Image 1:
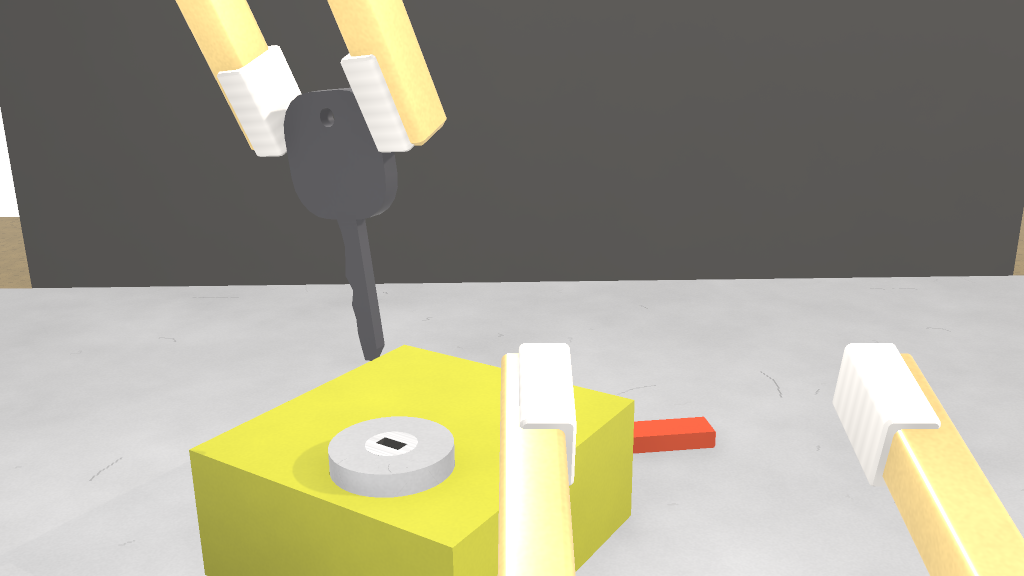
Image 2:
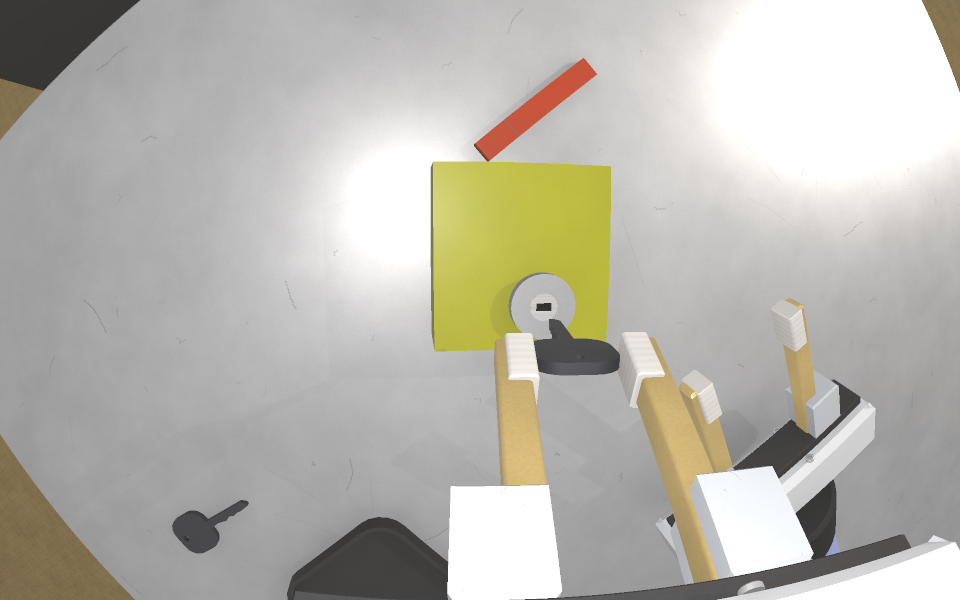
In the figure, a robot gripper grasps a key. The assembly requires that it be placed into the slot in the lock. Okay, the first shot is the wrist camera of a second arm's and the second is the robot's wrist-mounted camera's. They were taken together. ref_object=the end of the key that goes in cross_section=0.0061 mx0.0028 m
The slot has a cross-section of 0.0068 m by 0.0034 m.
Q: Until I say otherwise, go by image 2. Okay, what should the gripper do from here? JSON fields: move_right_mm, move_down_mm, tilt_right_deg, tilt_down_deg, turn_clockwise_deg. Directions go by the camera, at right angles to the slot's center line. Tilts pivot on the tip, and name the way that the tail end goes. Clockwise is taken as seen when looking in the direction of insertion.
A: {"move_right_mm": 2.3, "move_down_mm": -2.1, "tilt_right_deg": 6, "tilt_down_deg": -1, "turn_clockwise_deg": 0}
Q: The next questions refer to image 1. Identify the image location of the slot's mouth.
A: (391, 443)
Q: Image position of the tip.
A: (372, 358)
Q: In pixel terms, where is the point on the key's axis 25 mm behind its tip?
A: (354, 249)
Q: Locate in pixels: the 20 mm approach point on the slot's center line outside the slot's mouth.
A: (387, 363)
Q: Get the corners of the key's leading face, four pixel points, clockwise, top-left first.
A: (365, 360), (373, 356), (379, 356), (371, 360)
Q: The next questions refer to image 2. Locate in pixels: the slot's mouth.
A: (543, 307)
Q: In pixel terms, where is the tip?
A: (551, 322)
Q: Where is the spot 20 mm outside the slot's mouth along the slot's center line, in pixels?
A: (556, 316)
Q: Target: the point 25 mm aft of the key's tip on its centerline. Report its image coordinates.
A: (561, 338)
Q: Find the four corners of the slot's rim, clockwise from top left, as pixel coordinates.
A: (536, 303), (551, 303), (551, 310), (536, 311)
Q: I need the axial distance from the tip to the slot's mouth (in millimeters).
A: 21.4 mm
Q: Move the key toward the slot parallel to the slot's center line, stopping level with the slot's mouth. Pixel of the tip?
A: (538, 312)
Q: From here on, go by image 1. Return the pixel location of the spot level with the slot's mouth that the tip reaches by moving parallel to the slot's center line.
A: (377, 444)
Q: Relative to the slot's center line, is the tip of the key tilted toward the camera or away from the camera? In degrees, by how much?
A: Toward, 3°
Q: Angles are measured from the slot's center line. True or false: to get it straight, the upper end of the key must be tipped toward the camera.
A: True
